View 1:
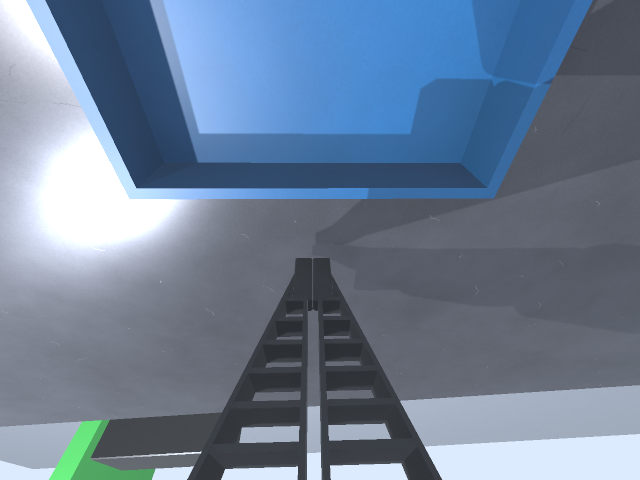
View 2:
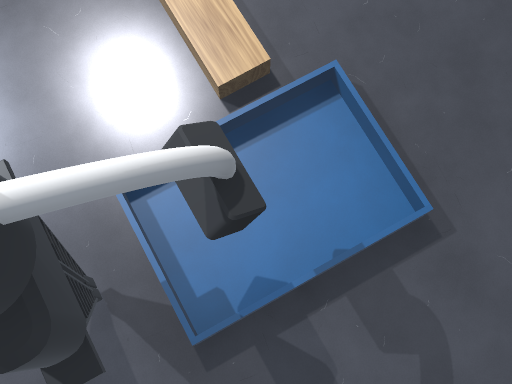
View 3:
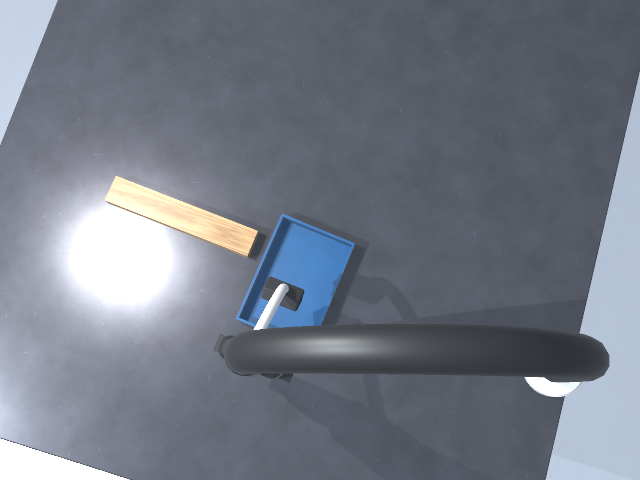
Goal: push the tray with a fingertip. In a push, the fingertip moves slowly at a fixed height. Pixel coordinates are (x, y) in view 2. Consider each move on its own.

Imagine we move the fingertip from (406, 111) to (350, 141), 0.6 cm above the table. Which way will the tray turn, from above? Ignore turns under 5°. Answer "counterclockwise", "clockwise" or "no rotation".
no rotation

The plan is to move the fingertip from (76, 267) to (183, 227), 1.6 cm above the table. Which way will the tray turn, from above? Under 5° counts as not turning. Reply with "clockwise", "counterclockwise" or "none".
none

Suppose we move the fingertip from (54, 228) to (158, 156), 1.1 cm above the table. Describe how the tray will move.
It slides, and turns clockwise by about 15° (seen from above).
